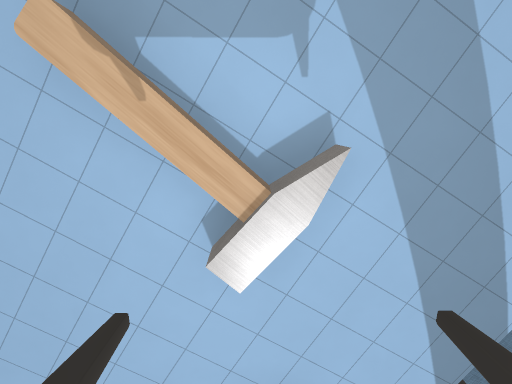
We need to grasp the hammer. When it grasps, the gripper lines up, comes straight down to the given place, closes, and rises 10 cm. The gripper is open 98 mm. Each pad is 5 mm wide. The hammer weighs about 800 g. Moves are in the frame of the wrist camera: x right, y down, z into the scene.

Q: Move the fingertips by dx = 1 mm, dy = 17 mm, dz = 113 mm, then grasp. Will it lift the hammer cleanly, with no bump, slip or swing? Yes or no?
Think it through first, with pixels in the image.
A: Open fingertips: (203, 268) and (335, 268)
Their height above the table: 17 mm
Way in: clear.
The fingers overlap it by 14 mm from their tips.
They meet a corner or a slope.
That's too steep for friction to hold.
Answer: No
